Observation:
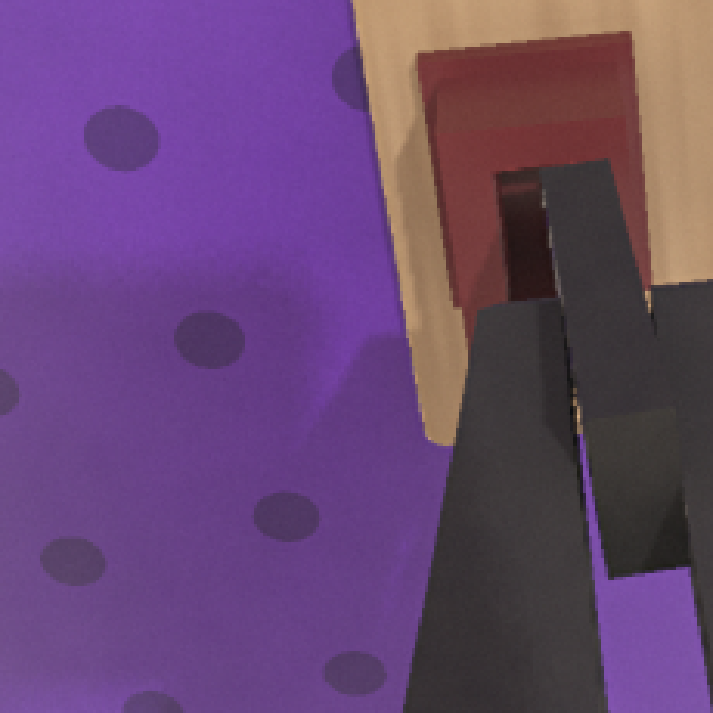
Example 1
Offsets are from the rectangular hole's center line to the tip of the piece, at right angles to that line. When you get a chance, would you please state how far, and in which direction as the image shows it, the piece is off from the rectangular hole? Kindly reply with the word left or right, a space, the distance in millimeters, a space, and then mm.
right 3.8 mm
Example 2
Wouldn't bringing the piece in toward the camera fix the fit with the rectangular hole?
No
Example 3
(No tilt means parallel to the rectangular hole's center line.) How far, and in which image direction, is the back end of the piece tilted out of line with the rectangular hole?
3° to the right
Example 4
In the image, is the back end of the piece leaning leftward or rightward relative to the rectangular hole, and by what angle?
Rightward, 3°
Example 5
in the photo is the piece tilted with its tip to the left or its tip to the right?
left
